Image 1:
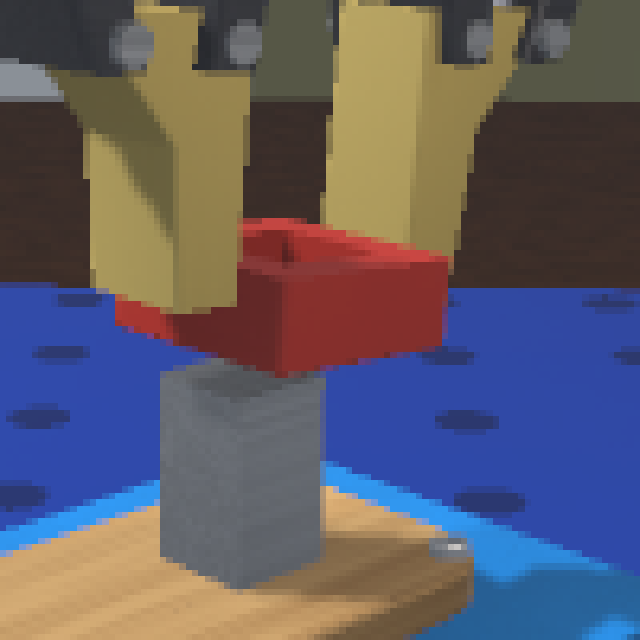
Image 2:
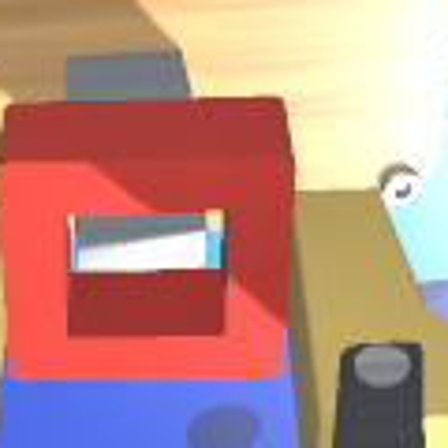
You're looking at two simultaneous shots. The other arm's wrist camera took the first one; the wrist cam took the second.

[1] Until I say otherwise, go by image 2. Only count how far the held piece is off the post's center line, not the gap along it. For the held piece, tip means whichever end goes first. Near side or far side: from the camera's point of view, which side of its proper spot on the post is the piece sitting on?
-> Near side
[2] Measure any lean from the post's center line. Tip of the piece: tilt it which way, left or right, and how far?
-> 5° to the left
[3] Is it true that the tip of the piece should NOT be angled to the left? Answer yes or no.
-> no
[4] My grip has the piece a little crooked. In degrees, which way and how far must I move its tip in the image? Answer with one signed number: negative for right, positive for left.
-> 5°
